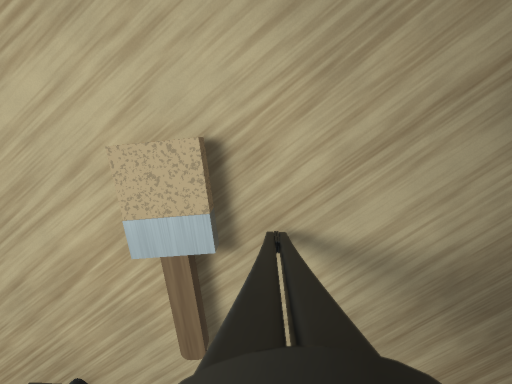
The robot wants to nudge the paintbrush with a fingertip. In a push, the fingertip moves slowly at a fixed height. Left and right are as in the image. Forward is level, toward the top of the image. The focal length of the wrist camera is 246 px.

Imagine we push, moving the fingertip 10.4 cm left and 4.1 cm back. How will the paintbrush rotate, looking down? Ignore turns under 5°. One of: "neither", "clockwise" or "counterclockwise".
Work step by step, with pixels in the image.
The push goes from (276, 236) to (124, 289).
In the image, it goes mostly left.
The center of mass is at (174, 238).
The push's line passes below the center of mass.
Pushing left, below the center of mass, turns it clockwise.
Answer: clockwise

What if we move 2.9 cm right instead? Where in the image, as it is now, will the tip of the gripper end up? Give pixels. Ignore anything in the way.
(322, 236)

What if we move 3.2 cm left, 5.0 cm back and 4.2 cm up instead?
(217, 357)
